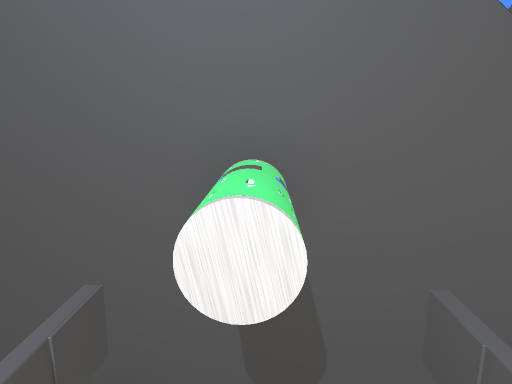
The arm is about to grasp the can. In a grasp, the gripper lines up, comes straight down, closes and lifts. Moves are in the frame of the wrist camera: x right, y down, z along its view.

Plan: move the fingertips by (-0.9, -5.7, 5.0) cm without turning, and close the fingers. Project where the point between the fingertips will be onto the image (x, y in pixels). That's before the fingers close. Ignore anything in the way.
(241, 153)

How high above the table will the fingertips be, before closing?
10.5 cm

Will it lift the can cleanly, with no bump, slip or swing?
No

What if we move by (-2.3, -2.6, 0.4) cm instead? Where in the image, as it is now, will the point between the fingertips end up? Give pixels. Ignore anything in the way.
(191, 235)

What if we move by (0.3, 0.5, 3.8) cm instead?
(268, 301)
